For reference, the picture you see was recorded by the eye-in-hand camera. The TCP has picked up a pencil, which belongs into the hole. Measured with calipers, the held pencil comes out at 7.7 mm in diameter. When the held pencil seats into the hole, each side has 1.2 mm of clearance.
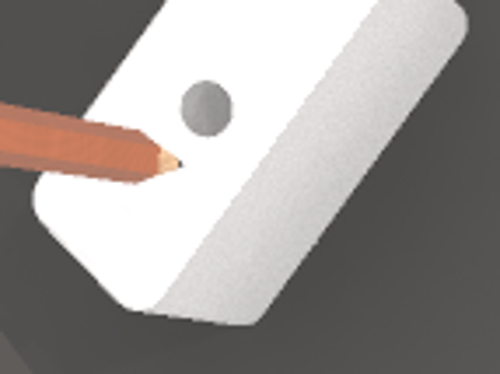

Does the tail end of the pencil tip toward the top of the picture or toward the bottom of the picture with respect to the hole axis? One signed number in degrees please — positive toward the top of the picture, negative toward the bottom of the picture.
-4
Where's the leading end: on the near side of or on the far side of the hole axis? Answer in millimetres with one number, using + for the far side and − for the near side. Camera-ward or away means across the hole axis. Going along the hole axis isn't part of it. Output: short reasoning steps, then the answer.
Leading end at [182, 164], hole at [206, 108]
Gap along the axis ≈ 40.2 mm
Pushed straight in, it lands at [279, 195]
Its miss has a component of 93.5 px to the near side
Scale that way ≈ 5.58 px/mm
Offset = 93.5 / 5.58 = 16.8 mm
Final answer: -16.8
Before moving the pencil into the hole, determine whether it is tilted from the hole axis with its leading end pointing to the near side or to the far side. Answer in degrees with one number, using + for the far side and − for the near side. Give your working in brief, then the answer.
If it were straight, the pencil would be seen about 25° from end-on
It's seen about 27° from end-on
Its tail end leans 27 - 25 = 2° to the far side, so its leading end points to the near side
Final answer: -2
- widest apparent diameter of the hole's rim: 57 px
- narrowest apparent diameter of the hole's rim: 52 px
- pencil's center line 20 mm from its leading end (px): [116, 153]
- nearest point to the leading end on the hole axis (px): [105, 69]
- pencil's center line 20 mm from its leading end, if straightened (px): [124, 145]
